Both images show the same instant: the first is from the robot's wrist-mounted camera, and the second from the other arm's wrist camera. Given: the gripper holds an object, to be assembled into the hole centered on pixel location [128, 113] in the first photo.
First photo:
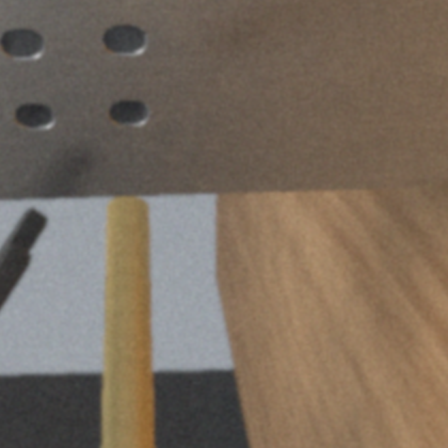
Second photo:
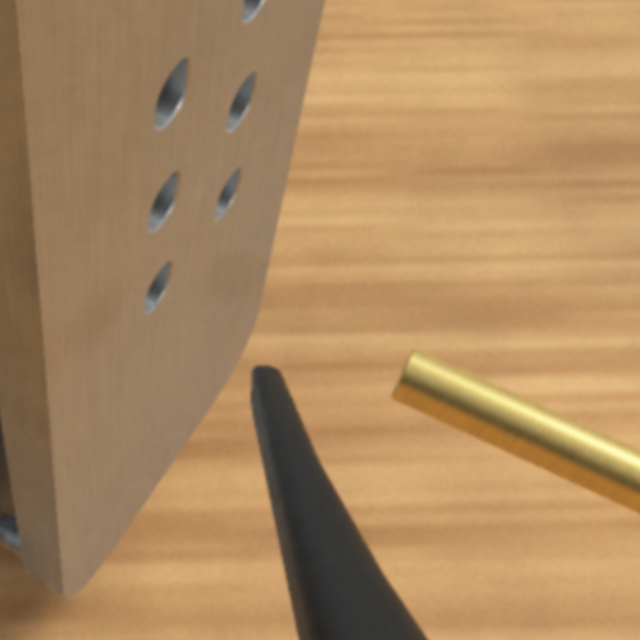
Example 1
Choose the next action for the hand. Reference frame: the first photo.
Tilt the object's rear end 5 degrees away from the camera, pivoting on its leading end. Turn it 3 degrees counterclockwise, as seen from its rear end. Shift the object 6 mm away from the camera. Then slide it straight in.
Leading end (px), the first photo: (127, 207)
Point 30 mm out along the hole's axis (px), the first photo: (128, 232)
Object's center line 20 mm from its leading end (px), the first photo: (127, 294)
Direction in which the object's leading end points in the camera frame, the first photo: [0.00, -0.83, 0.56]
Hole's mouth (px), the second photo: (158, 288)
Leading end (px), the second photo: (401, 372)
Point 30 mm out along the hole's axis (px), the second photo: (377, 412)
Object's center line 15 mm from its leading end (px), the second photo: (522, 428)
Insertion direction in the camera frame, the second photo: [-0.84, -0.48, 0.26]
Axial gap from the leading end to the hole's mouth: 30 mm
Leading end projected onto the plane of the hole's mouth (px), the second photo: (185, 253)
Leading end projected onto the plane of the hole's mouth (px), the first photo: (128, 87)
